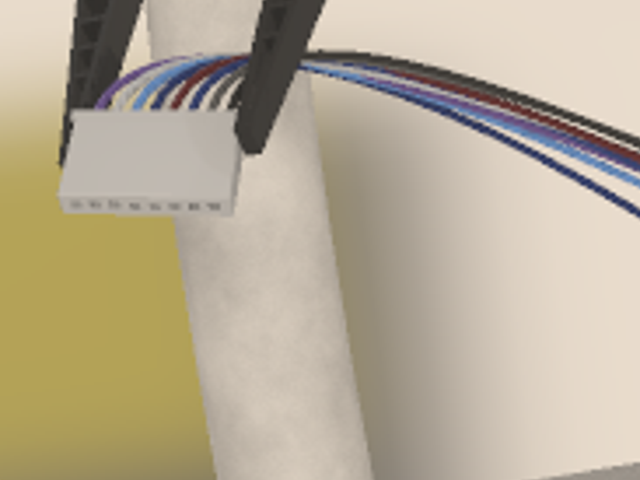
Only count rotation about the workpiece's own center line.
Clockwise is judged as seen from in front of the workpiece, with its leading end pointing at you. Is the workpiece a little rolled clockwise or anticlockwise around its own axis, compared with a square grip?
clockwise
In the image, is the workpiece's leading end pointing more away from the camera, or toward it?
toward
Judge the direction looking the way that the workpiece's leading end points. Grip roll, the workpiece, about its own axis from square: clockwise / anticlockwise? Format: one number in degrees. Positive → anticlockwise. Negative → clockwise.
14
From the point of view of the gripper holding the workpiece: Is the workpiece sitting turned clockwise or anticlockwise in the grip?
anticlockwise
